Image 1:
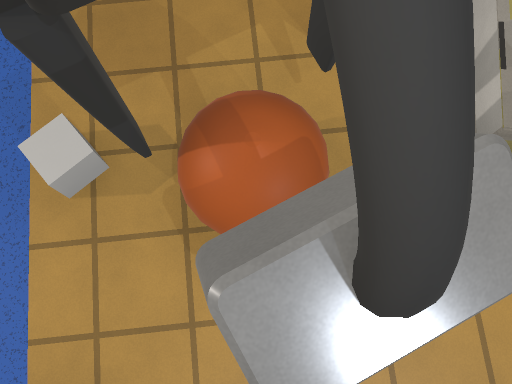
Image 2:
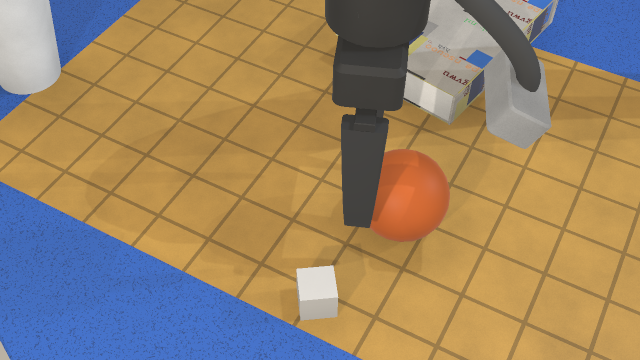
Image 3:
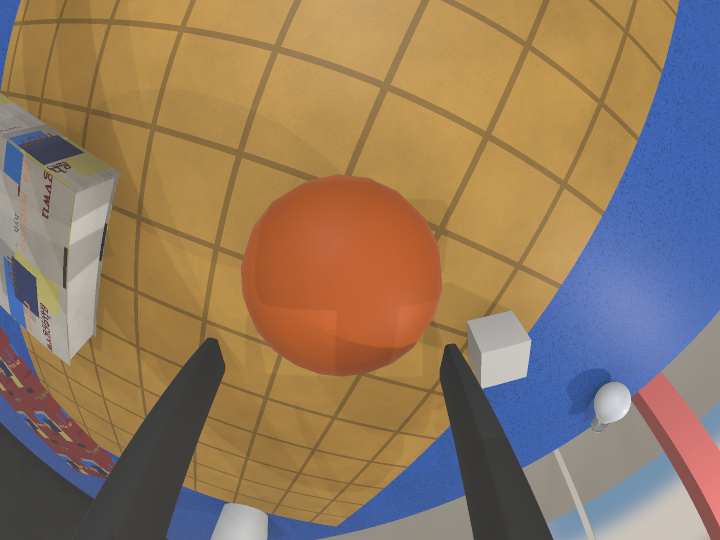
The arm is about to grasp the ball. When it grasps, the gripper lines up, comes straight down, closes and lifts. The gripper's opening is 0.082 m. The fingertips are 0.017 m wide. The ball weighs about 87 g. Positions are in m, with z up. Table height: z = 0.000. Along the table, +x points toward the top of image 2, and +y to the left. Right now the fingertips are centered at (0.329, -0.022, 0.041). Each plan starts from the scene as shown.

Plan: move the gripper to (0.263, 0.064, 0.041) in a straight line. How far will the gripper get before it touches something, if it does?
All the way

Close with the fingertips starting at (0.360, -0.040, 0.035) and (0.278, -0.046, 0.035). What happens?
It's held firmly, and lifts cleanly.

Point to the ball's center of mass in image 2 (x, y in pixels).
(402, 195)

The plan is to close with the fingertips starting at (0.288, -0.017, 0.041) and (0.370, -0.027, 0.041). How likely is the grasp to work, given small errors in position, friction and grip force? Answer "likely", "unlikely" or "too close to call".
unlikely

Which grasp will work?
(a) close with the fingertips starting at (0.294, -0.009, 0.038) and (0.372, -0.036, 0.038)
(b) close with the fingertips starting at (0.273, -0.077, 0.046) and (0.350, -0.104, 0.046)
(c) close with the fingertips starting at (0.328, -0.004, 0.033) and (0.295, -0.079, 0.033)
(c)

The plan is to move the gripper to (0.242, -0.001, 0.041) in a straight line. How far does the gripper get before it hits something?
About 0.027 m
